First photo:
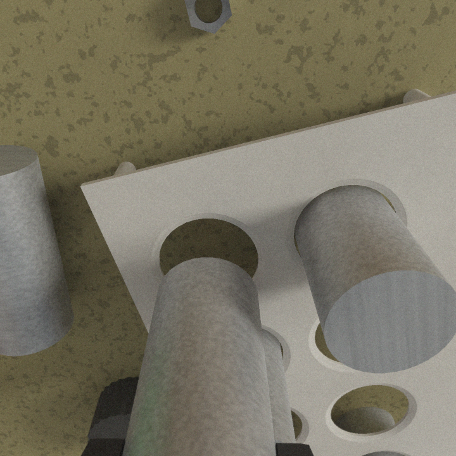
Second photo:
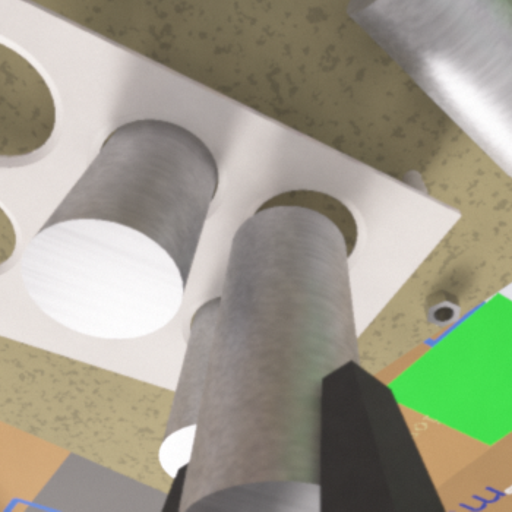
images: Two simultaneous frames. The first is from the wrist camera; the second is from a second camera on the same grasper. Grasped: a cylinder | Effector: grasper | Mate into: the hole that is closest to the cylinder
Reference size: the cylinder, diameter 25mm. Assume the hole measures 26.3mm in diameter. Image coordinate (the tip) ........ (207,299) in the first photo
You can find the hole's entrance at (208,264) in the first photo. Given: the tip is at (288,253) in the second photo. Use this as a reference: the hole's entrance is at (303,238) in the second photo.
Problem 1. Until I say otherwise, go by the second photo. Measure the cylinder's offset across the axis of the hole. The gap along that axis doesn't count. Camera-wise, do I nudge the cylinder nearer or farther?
farther

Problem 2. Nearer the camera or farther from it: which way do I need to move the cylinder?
Farther from it.
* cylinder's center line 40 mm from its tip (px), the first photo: (200,451)
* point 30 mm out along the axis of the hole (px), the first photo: (204,348)
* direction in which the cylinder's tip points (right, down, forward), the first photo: [-0.01, -0.49, 0.87]
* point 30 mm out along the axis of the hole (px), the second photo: (302,340)
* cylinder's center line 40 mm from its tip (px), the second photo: (282,430)
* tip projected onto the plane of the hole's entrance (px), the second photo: (289,228)
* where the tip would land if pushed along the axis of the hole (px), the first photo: (208,277)

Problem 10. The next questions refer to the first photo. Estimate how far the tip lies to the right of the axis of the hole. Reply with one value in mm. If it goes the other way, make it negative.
0.2
